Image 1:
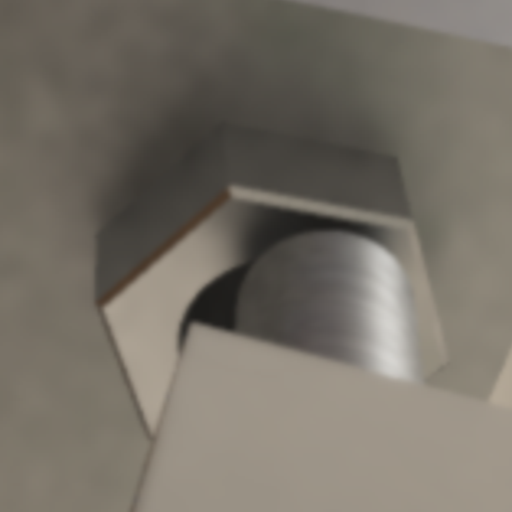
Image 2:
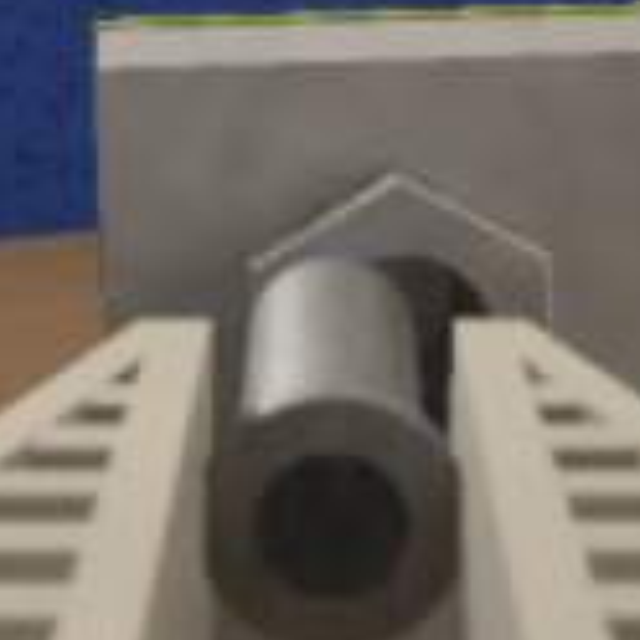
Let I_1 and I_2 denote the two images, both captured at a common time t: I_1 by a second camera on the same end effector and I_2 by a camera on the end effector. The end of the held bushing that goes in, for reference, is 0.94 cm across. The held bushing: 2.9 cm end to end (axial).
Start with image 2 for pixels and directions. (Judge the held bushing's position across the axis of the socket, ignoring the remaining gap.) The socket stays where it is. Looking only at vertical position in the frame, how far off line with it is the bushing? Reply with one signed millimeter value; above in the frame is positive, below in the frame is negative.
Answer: +1 mm

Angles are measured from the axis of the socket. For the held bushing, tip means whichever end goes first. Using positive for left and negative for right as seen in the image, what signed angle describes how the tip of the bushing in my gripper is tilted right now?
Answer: -5°

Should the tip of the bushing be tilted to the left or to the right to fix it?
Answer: The tip should be tilted to the left.

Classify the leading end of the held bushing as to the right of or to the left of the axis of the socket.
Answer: left

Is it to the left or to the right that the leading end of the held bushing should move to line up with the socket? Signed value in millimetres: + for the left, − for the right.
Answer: -4

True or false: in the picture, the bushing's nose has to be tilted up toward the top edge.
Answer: False

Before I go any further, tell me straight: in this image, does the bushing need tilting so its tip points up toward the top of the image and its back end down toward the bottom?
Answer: No
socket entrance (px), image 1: (277, 337)
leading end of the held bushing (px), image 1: (326, 309)
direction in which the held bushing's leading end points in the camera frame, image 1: [0.00, -0.37, 0.93]
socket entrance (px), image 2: (402, 347)
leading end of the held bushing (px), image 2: (332, 337)
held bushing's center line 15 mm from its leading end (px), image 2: (332, 425)
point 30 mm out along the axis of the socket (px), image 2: (472, 457)
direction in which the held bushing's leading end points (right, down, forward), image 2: [0.00, -0.22, 0.97]
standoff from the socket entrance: 3 mm
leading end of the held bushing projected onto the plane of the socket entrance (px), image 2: (328, 329)
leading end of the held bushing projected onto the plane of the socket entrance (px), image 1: (320, 280)

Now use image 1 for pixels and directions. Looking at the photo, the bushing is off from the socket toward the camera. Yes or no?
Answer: Yes
